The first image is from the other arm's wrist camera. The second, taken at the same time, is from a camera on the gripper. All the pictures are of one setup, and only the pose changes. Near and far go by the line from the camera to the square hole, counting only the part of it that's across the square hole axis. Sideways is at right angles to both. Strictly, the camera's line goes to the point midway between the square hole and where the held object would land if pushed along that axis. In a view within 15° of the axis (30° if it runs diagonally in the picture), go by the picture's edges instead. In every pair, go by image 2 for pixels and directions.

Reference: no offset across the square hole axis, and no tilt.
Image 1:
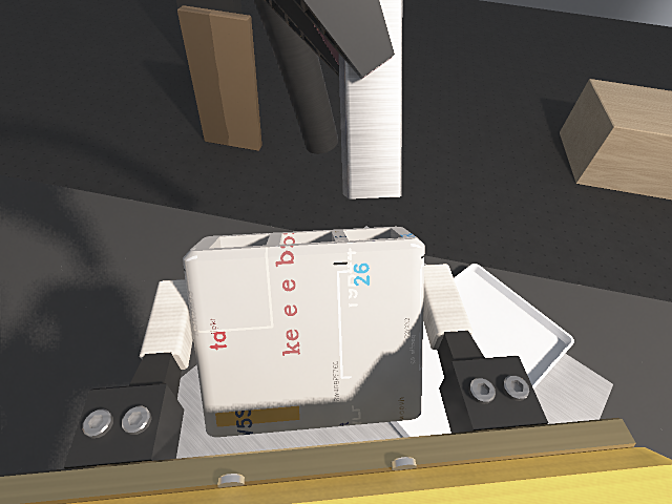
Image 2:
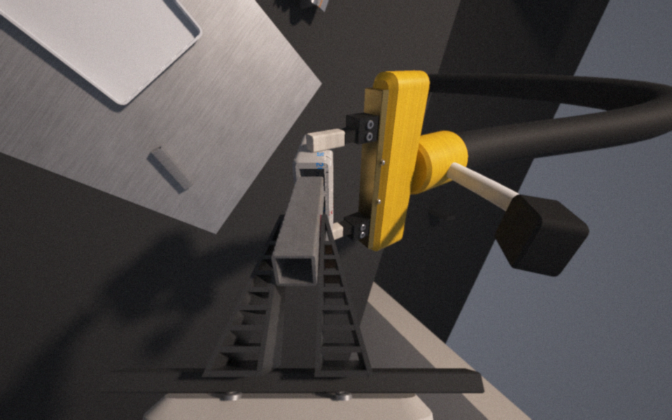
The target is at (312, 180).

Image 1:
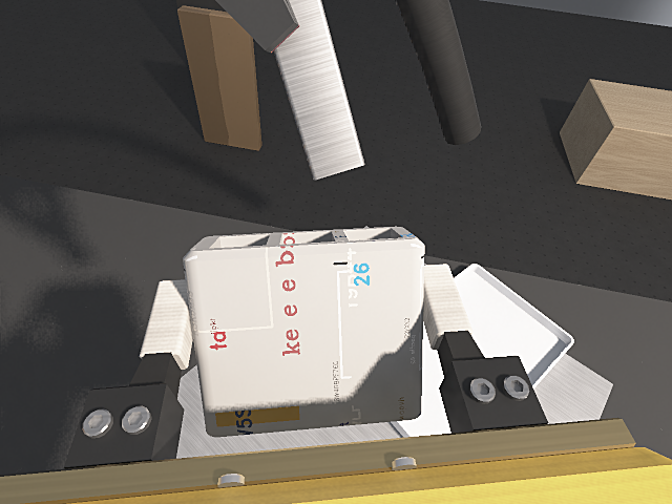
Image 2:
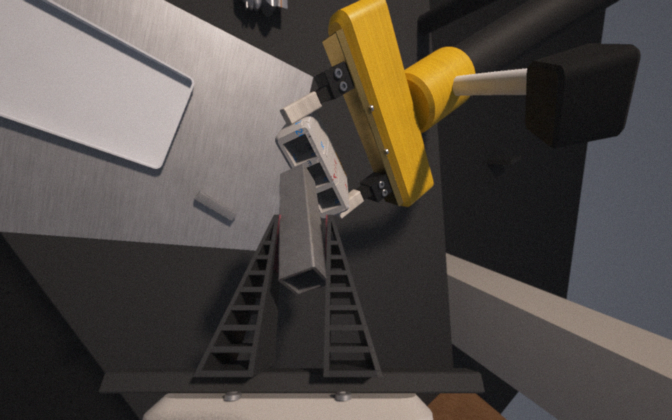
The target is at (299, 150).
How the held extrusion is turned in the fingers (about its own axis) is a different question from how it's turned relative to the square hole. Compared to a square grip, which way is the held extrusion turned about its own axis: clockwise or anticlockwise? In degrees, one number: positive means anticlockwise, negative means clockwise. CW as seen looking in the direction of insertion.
22
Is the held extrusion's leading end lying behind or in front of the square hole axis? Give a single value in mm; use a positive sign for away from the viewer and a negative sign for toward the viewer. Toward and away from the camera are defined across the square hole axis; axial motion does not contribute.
9.1

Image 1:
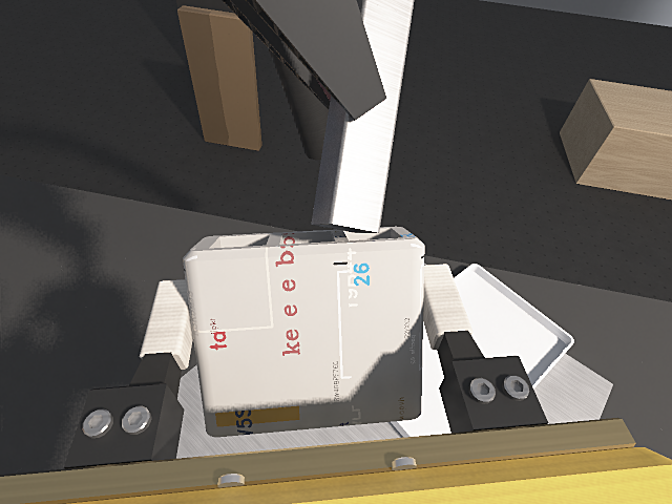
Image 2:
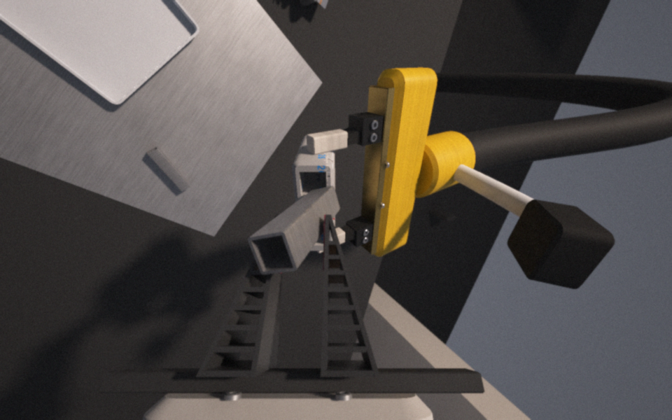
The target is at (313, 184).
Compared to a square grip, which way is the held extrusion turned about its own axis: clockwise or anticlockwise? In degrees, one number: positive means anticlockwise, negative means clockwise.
16
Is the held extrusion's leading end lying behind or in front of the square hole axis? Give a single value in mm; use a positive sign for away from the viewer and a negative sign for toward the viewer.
7.7

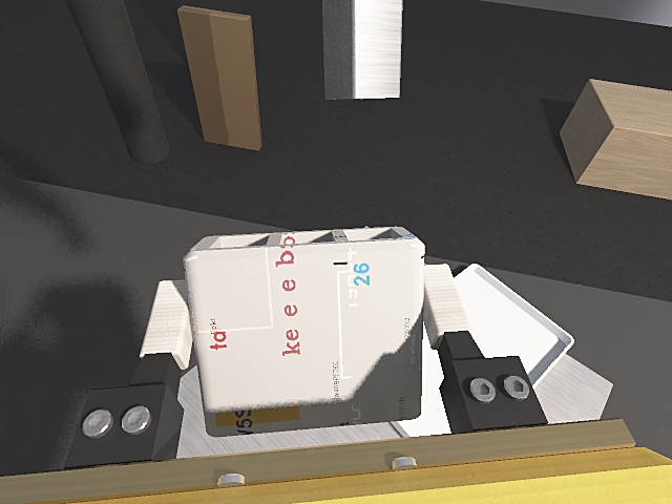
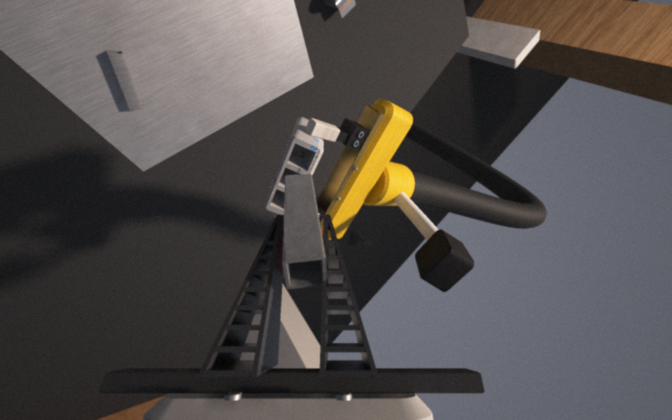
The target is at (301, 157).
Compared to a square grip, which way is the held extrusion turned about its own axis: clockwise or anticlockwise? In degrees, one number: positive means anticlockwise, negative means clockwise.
0
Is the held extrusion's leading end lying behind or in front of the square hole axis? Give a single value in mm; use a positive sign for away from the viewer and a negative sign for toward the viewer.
3.0

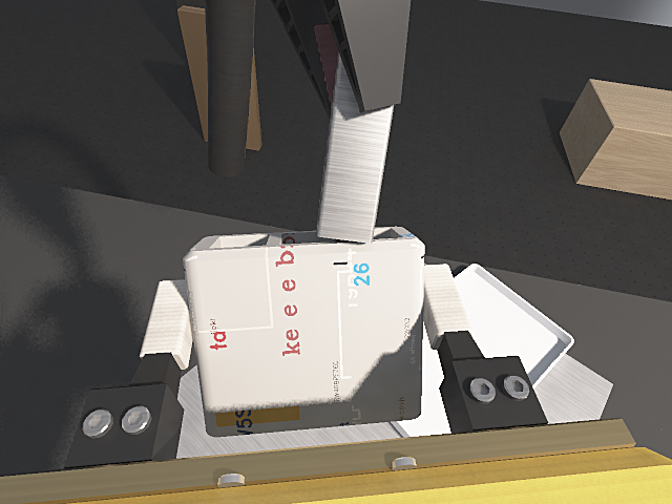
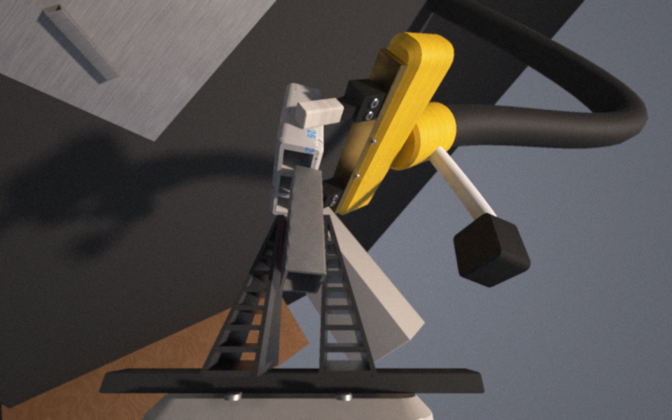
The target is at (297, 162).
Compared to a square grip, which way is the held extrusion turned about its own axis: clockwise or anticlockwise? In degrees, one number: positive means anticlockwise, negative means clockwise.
-17
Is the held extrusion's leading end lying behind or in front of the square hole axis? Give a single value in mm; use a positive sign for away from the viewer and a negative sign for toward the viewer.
9.7

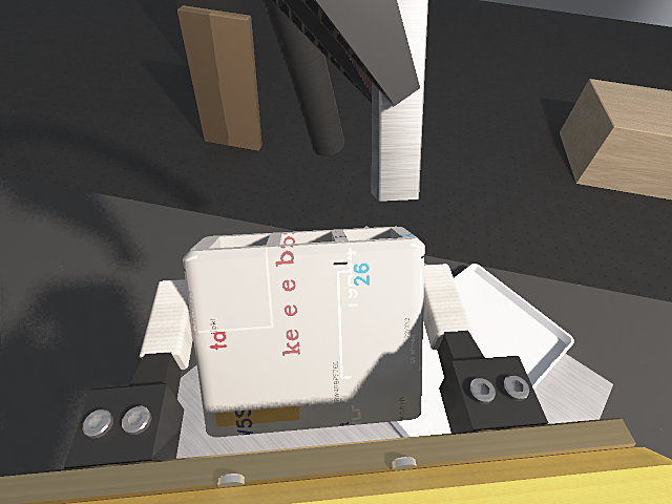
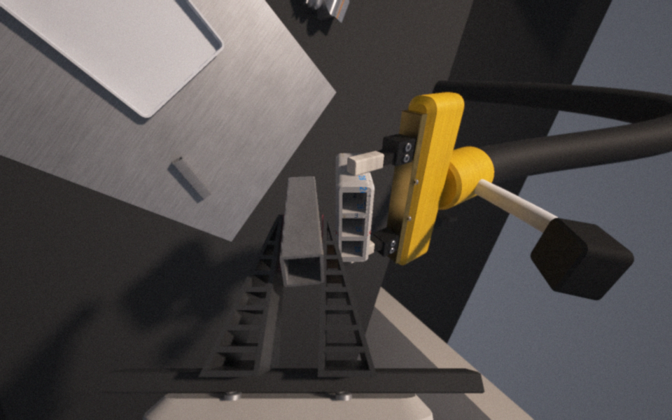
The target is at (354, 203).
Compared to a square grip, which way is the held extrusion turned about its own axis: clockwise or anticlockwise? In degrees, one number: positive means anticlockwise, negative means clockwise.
0
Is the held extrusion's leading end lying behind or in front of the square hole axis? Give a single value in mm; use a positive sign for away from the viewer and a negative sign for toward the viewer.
-12.5
